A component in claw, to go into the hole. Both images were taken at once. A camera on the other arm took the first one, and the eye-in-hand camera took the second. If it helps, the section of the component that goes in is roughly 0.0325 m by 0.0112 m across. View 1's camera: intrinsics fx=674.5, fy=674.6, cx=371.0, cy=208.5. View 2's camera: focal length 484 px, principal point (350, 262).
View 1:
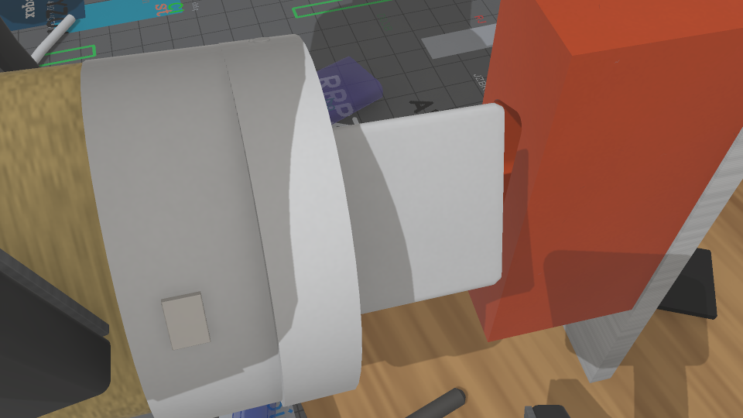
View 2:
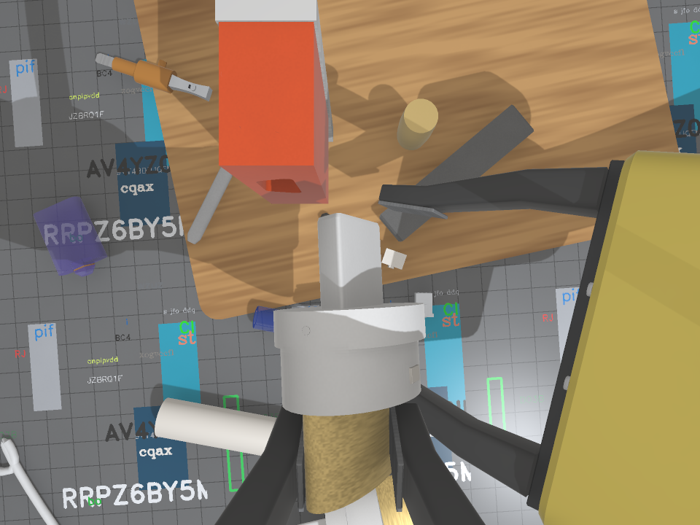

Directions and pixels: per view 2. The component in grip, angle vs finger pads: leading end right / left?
Left
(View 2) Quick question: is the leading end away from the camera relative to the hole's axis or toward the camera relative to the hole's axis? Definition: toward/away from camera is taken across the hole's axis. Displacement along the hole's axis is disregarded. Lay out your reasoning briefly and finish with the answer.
View 2: leading end at (346, 220), hole at (279, 186)
View 1: leading end at (489, 187), hole at (497, 158)
Let g be the gap along the axis, d the offset away from view 2's camera, and s the offset to the right in view 2
s ≈ 24.5 mm
In view 2 it looks 10.9 mm out along the axis: 0.99 g + 0.15 d - 0.01 s = 10.9
In view 1 it looks 4.6 mm across the axis (down is positive): 0.57 d + 0.82 s = 4.6
Solving: g = 15.4 mm, d = -27.2 mm
Answer: Toward
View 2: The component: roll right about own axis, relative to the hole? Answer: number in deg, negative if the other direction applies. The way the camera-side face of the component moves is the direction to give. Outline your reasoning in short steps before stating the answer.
Across its leading end, its midline runs from (333, 221) to (360, 218)
Matched to the hole, that would run from (331, 220) to (362, 219)
So it's rolled about 26° left
Answer: -26
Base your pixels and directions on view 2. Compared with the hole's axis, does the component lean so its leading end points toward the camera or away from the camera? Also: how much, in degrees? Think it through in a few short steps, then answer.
Leading end at (346, 220)
50 mm back along its center line: (353, 368)
If it were straight, that would be at (346, 366)
The difference has a component of 2.4 px toward the camera
At about 0.69 px/mm, that's 2.4 / 0.69 = 3.5 mm
Its back end leans asin(3.5 / 50) = 4° that way, so its leading end points away from the camera
Answer: Away, 4 degrees
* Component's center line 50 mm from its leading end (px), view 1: (188, 243)
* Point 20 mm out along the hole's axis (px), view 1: (412, 174)
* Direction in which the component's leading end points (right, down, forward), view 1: [0.96, -0.18, 0.23]
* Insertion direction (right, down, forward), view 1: [0.97, -0.19, 0.15]
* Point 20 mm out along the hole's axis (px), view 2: (279, 237)
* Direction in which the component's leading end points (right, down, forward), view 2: [-0.05, -1.00, 0.06]
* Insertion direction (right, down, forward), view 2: [0.00, -1.00, 0.00]
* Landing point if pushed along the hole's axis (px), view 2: (346, 175)
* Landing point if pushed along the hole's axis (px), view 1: (572, 171)
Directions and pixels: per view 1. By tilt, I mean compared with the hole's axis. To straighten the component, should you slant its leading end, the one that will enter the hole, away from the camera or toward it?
toward
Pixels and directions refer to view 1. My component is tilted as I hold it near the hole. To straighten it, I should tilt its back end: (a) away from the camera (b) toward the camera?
a
